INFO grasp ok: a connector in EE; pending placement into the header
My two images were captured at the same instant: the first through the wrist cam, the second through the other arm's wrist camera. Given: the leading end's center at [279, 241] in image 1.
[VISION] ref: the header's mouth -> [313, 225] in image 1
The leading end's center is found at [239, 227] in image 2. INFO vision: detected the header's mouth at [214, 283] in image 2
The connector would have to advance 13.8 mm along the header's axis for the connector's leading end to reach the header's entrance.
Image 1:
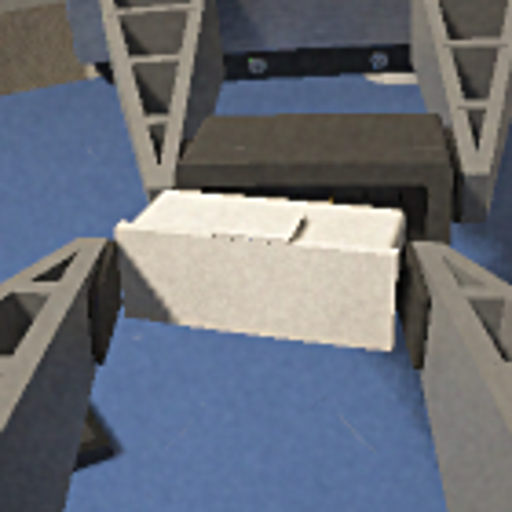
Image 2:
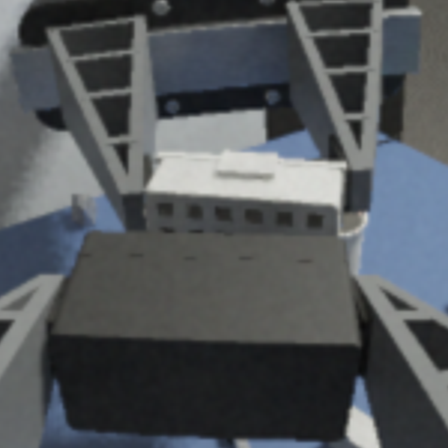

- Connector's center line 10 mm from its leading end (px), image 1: [262, 270]
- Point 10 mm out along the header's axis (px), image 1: [309, 251]
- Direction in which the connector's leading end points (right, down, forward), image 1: [0.28, -0.39, 0.88]
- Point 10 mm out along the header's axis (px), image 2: [217, 252]
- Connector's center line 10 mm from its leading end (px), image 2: [247, 201]
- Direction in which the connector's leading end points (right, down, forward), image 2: [-0.21, 0.57, -0.79]
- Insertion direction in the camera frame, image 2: [-0.07, 0.57, -0.82]
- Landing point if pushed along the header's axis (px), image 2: [236, 269]
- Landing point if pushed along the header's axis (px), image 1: [288, 206]

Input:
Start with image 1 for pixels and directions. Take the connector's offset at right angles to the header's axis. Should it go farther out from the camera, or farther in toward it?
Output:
Farther out from the camera, 2.5 mm.

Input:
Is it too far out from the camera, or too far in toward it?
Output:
Too far in toward the camera, 2.5 mm.

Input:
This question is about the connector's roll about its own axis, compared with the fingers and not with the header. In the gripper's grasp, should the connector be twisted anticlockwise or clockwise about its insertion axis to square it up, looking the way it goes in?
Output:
Clockwise

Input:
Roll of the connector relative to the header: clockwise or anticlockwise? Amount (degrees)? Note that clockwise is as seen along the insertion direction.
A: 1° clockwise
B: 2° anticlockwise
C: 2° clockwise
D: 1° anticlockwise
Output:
C

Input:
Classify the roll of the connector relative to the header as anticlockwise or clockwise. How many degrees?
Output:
Clockwise, 2°

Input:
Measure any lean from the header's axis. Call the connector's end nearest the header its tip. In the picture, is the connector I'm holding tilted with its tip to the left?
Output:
No

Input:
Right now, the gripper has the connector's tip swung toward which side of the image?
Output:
Right
